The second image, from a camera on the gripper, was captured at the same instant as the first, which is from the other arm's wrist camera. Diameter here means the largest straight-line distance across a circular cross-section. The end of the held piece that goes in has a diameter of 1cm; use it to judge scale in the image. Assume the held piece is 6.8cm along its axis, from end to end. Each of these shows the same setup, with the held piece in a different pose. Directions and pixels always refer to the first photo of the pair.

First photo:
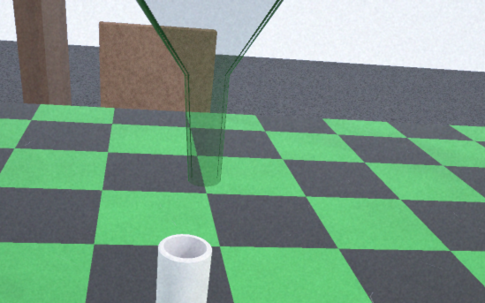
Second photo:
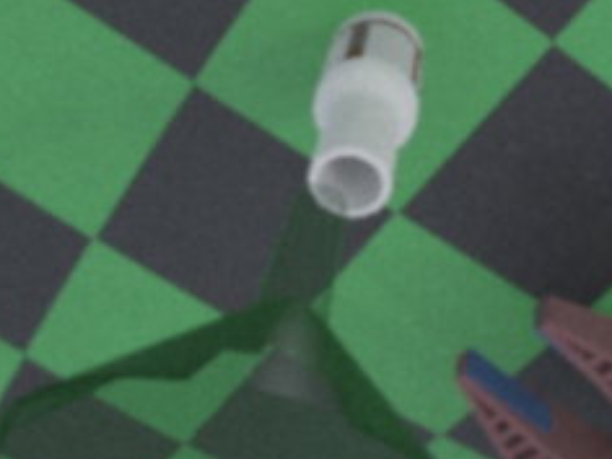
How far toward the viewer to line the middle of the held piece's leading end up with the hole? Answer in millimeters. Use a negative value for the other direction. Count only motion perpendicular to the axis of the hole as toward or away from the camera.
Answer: 6.2

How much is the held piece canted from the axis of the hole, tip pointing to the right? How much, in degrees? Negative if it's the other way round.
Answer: 4

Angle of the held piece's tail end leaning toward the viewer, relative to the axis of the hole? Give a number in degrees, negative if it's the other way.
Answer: 1
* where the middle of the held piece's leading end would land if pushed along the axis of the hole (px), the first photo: (199, 235)
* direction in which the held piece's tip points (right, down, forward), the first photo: [-0.02, 0.83, 0.55]

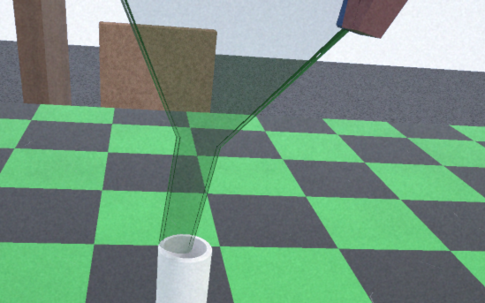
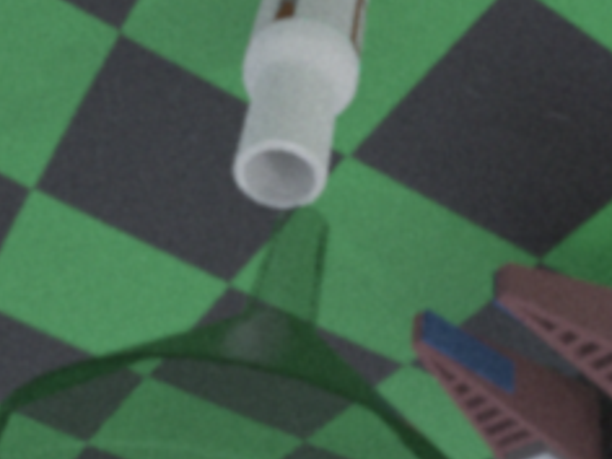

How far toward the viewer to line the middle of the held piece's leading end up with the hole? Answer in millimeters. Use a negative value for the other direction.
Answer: -6.8

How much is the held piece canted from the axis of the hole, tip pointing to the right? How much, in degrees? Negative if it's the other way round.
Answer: -8

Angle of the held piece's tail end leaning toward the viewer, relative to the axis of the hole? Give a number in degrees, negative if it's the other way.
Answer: -9
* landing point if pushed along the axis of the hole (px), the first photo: (174, 260)
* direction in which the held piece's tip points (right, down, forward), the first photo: [-0.22, 0.89, 0.40]

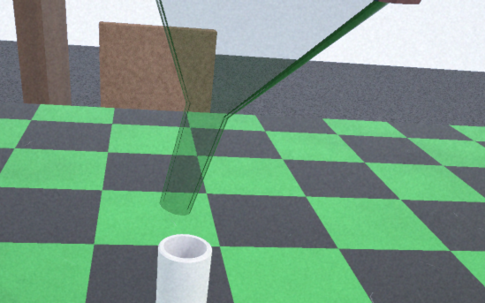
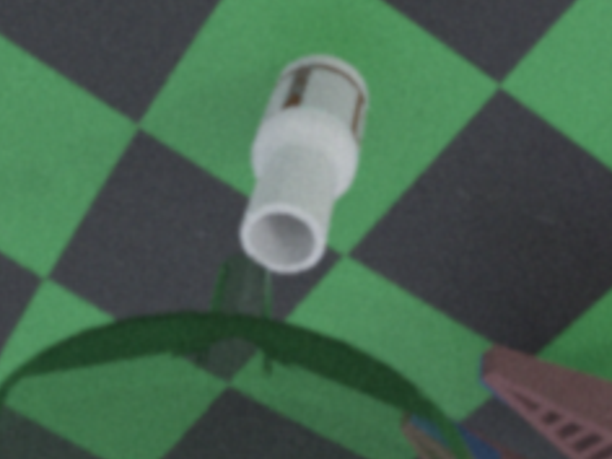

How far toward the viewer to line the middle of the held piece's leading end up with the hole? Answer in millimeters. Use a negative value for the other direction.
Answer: 3.1

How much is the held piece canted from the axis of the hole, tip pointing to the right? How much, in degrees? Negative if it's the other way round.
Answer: -14

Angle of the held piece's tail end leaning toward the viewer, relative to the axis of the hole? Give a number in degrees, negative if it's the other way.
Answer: -1
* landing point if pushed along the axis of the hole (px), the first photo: (173, 239)
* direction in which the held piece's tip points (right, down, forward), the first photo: [-0.31, 0.80, 0.51]
